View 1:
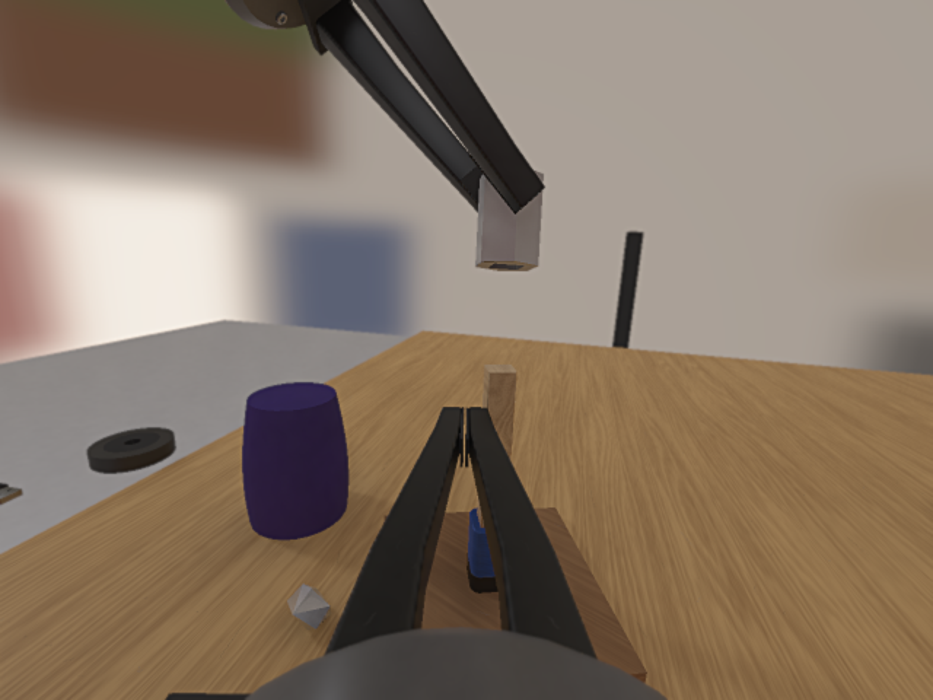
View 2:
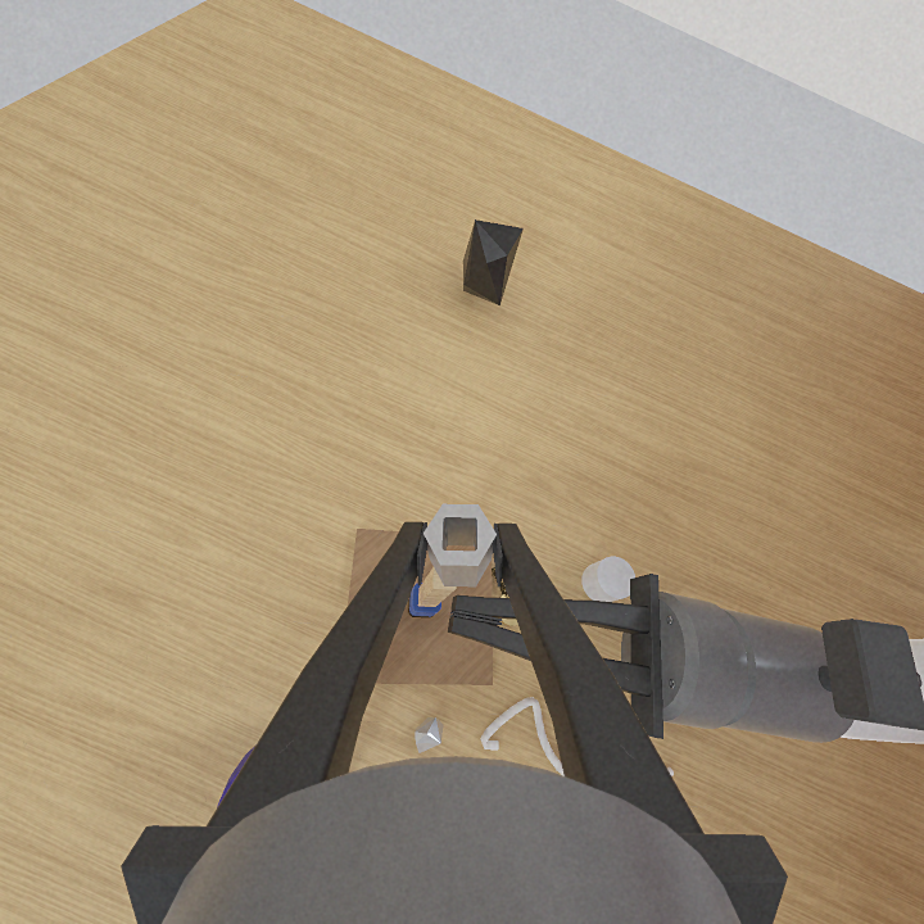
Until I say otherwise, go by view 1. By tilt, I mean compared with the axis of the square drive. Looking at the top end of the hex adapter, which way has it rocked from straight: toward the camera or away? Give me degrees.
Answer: Away from the camera, 11°
